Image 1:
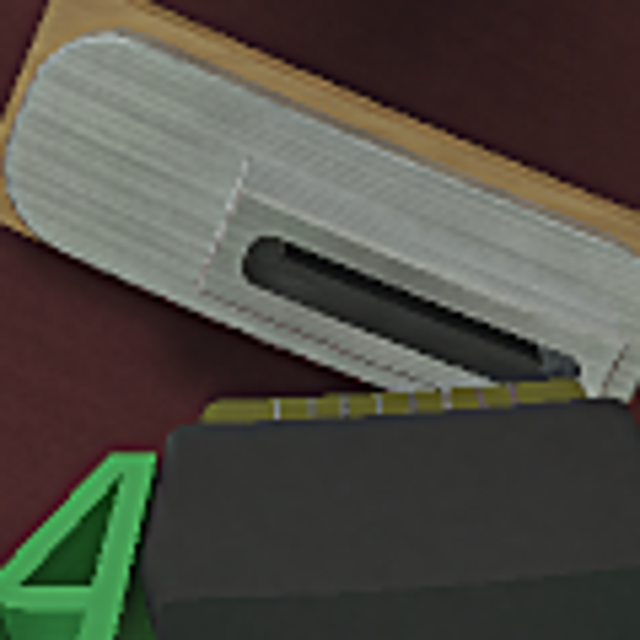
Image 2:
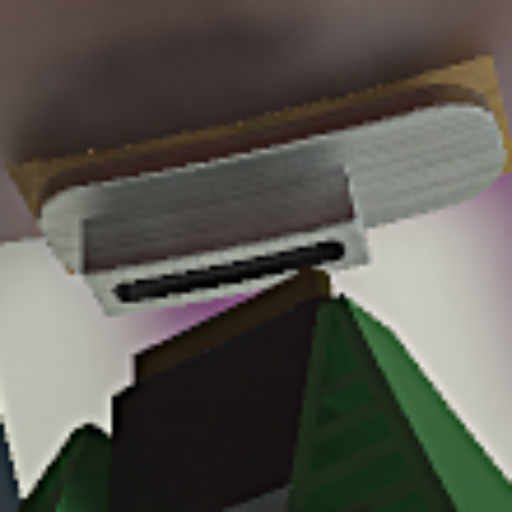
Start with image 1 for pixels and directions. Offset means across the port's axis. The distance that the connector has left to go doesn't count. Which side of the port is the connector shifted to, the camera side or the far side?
The far side, 3.7 mm.

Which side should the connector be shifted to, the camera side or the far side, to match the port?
The camera side, 3.7 mm.

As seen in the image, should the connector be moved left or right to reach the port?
Right

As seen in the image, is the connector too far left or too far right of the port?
Too far left

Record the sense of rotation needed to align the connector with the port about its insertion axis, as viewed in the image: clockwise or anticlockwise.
clockwise

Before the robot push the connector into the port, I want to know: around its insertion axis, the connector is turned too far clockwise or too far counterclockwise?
Too far counterclockwise

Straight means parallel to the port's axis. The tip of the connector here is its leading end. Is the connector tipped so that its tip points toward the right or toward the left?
Its tip points toward the left.

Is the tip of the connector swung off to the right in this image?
No.

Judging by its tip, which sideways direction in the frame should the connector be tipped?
Right
